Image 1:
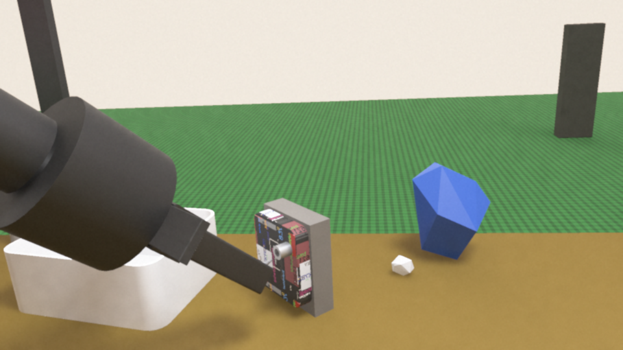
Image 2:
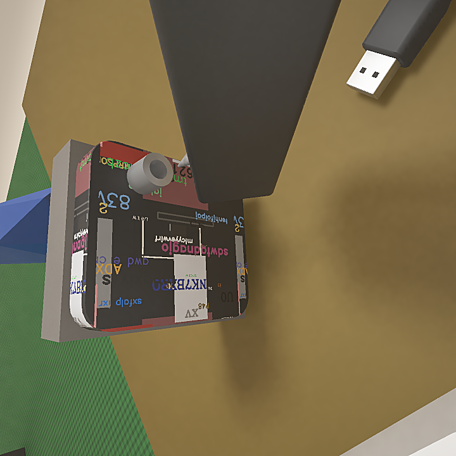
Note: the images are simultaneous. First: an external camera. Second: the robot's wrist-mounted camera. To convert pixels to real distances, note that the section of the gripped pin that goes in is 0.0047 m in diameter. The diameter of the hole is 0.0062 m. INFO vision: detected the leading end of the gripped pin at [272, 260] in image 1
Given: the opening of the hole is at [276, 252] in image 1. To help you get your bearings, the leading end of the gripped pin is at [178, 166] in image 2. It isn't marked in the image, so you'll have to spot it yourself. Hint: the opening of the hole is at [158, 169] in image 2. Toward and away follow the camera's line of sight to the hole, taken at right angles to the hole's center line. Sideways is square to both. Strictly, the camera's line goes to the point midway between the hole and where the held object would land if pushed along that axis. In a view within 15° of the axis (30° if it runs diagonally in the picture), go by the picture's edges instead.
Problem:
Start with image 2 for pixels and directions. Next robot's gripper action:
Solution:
Tilt the gripped pin's tail end 2° down in the image and 7° towards the camera, pivoting on its tip. Move the gripped pin 0.21 cm up in the image and 0.34 cm towards the camera. Then guide it straight in.
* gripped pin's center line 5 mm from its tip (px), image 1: [266, 263]
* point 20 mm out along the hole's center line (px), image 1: [253, 261]
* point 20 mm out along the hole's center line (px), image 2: [198, 145]
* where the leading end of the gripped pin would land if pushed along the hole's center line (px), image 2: [169, 171]
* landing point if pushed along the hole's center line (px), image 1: [277, 257]
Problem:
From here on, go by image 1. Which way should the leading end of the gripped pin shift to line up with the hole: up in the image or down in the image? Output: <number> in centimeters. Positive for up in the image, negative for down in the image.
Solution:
0.36
